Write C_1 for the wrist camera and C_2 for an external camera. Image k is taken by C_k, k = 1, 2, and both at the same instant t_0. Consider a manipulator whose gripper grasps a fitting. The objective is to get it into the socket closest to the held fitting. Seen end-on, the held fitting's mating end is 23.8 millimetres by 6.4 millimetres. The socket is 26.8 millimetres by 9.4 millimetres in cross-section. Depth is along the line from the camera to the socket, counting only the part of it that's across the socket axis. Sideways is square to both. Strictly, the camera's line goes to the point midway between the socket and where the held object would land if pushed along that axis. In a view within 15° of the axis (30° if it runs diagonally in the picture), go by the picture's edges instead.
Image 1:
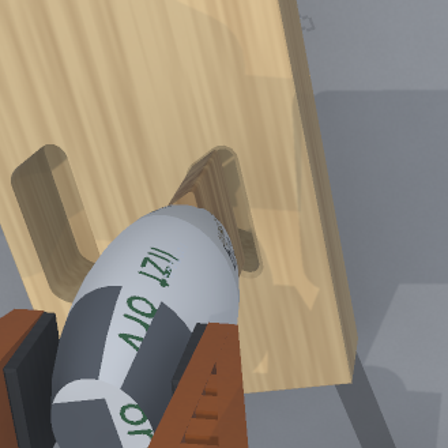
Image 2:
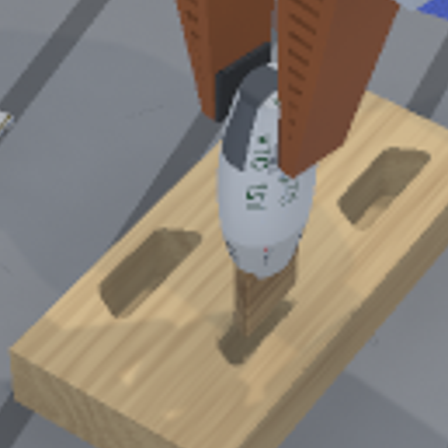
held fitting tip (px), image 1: [217, 208]
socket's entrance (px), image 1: [223, 216]
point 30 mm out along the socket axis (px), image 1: [192, 281]
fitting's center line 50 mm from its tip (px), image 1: [155, 332]
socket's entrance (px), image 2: [252, 325]
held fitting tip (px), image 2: [261, 305]
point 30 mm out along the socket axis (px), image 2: [255, 246]
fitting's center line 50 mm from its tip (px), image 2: [267, 169]
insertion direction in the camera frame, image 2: [-0.06, 0.67, 0.74]
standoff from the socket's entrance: 4.6 mm
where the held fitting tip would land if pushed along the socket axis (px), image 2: [261, 317]
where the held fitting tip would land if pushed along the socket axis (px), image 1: [221, 199]
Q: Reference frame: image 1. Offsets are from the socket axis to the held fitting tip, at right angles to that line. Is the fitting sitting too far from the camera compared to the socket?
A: No
